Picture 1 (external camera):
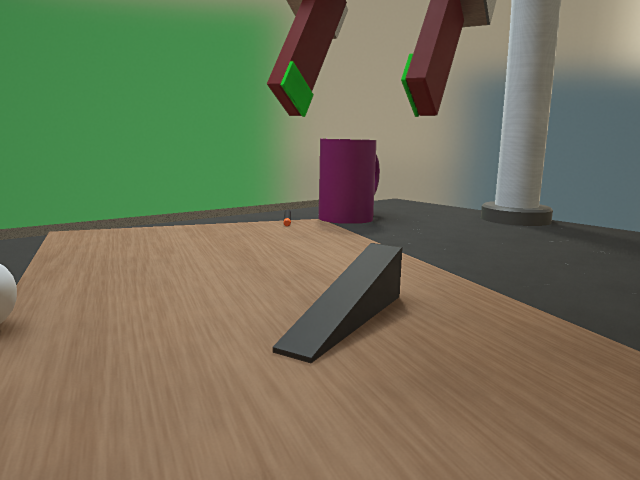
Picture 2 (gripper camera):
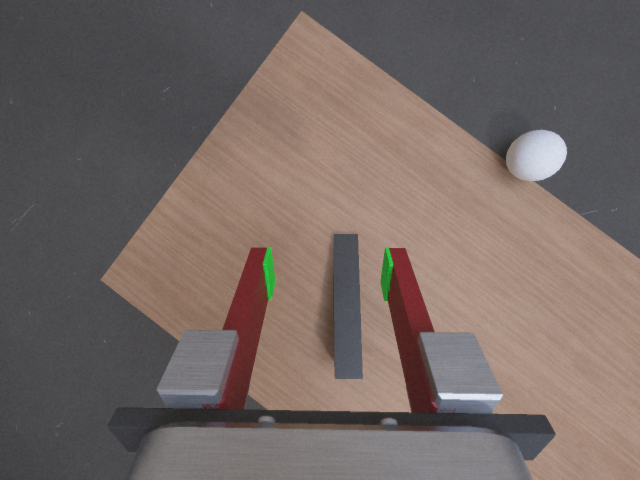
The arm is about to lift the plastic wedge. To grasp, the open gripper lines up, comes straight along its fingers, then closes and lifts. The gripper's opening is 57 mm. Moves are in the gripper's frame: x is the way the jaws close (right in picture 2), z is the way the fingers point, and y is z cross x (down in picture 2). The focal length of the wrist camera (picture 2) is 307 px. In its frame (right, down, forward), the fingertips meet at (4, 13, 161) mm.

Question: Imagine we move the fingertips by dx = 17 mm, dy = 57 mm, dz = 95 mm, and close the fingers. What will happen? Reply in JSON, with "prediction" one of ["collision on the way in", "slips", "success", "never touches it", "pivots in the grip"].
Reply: {"prediction": "success"}

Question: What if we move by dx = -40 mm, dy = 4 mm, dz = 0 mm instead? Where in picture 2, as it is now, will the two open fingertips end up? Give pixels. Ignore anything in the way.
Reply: (200, 269) and (306, 270)

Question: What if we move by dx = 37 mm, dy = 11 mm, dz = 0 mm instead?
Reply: (342, 280) and (448, 281)
